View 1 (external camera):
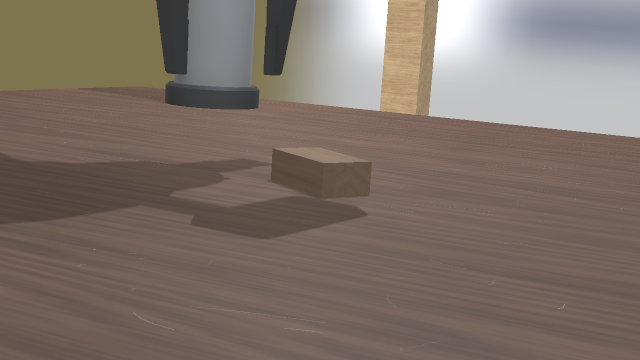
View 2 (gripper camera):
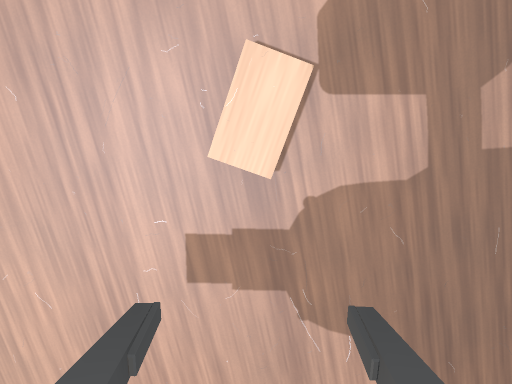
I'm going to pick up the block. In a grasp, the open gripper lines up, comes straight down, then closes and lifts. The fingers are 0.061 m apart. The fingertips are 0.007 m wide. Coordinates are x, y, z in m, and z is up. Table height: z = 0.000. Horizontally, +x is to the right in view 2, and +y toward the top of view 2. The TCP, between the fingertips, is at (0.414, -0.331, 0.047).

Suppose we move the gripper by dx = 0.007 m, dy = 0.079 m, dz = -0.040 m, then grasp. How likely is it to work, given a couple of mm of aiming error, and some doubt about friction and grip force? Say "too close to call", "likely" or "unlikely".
likely

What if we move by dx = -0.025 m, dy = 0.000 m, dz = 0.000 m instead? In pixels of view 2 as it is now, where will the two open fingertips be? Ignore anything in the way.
(84, 310) and (270, 313)

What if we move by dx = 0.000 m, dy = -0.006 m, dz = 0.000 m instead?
(162, 325) and (346, 328)
